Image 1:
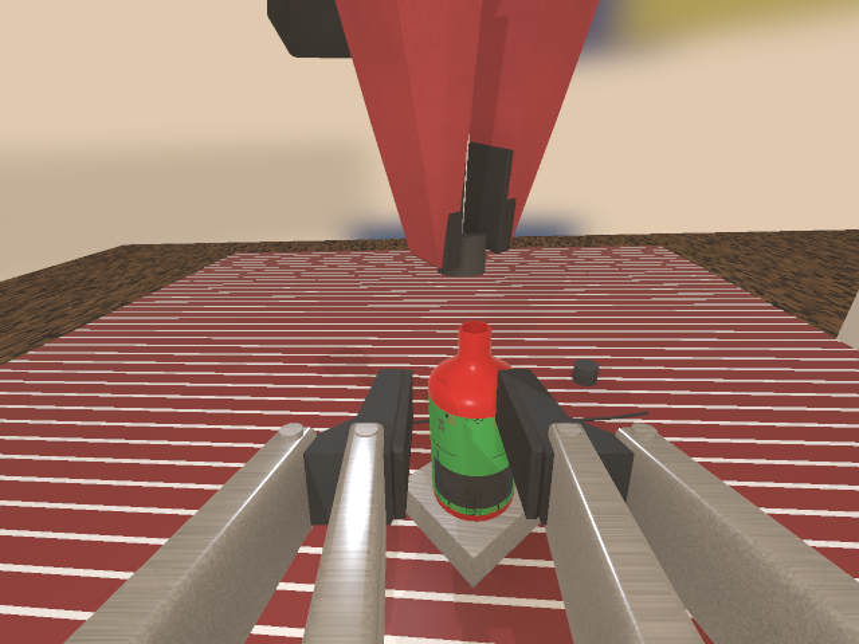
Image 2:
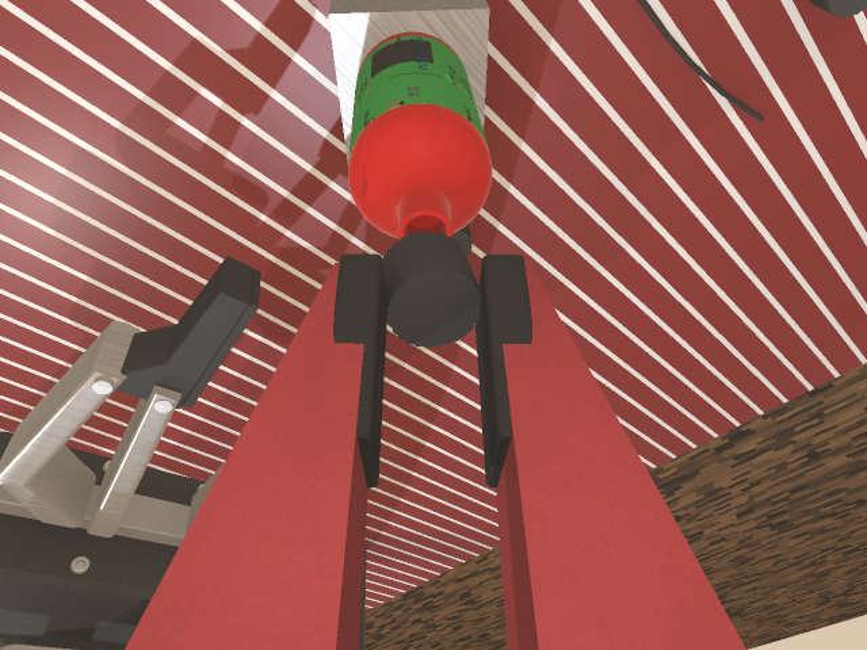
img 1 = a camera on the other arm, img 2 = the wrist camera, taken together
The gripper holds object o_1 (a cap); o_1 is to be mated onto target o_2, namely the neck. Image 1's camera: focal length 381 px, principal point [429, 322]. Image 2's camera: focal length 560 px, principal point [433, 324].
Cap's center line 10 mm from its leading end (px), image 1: [461, 245]
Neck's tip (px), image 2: [425, 234]
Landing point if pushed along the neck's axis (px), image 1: [461, 323]
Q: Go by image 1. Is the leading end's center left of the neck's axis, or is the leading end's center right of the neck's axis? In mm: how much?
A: Left, 5.4 mm
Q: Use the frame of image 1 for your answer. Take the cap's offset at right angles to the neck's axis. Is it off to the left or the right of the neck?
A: left
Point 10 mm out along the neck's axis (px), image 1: [475, 304]
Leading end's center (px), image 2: [424, 269]
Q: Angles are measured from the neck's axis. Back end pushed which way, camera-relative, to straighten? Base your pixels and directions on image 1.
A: Toward the camera.
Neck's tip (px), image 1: [474, 327]
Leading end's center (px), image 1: [461, 272]
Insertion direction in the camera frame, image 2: [-0.06, -0.69, 0.72]
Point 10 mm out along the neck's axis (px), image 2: [428, 259]
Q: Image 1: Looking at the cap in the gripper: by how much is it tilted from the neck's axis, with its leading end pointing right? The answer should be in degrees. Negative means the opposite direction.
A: -1
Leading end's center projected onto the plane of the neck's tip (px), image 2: [419, 211]
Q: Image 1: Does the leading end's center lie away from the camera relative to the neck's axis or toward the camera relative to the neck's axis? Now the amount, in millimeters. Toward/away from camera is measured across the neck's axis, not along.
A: Away, 3.6 mm
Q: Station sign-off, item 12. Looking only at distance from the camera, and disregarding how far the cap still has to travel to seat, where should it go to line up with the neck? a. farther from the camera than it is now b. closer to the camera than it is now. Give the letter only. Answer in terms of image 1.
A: b
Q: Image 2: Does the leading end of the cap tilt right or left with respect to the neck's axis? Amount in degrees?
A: Left, 6°
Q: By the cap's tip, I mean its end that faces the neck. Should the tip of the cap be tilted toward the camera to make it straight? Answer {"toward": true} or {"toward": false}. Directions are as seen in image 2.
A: {"toward": true}
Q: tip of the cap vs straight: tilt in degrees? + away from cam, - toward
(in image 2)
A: +4°
